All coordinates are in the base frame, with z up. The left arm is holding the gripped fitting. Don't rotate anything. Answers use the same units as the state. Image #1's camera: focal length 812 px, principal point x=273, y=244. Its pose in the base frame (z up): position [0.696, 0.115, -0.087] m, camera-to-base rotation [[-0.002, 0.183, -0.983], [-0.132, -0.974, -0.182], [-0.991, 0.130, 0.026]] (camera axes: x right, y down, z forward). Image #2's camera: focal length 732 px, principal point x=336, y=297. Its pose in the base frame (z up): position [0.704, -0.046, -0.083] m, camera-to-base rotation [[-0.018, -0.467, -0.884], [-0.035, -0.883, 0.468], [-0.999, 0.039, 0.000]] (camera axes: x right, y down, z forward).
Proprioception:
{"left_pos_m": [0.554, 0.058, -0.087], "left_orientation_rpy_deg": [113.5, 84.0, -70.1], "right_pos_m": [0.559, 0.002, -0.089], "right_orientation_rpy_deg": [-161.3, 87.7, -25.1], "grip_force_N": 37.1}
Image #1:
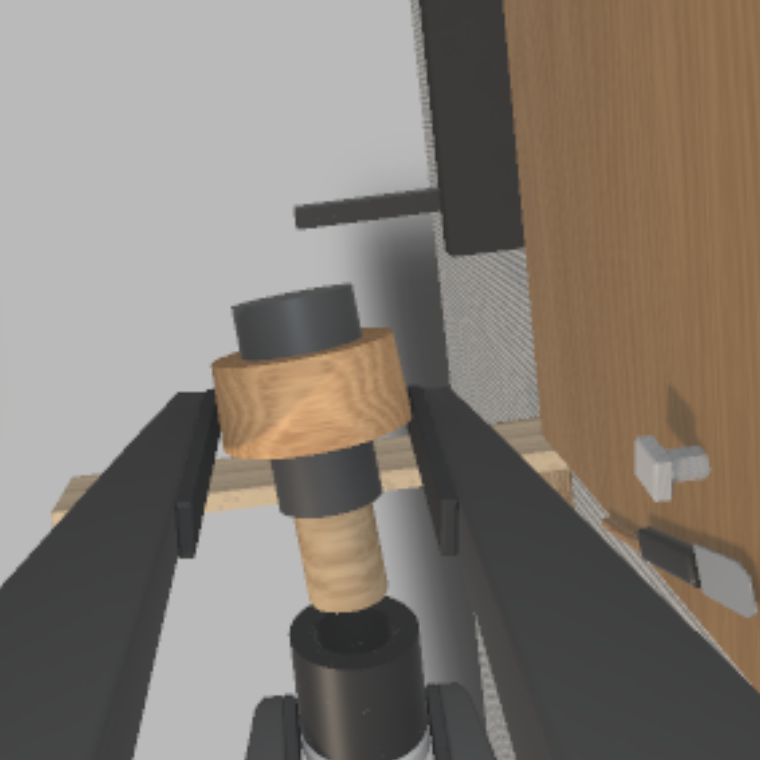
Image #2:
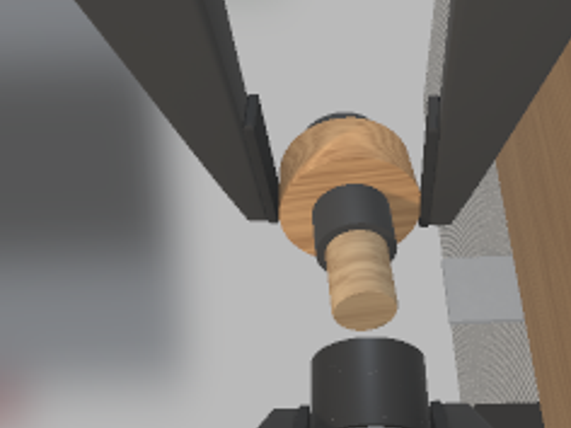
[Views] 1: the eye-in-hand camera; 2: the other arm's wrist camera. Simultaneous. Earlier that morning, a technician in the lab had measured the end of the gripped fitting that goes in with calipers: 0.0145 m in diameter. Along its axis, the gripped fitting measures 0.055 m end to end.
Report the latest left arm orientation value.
[113.5, 84.0, -70.1]
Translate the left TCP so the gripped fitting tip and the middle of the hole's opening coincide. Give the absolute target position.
[0.549, 0.048, -0.087]
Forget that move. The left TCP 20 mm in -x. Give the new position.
[0.534, 0.058, -0.087]
